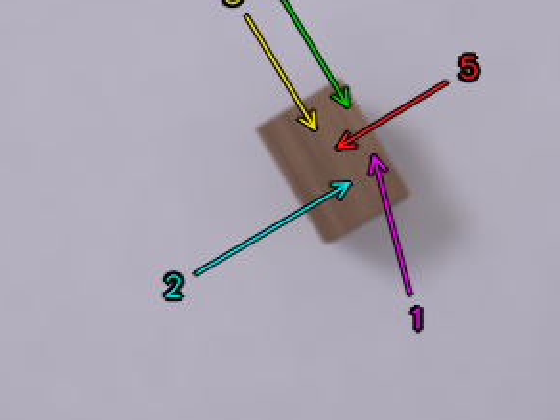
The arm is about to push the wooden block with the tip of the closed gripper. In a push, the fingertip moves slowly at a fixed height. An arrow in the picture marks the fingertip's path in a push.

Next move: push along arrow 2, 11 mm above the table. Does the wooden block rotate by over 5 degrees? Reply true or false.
true
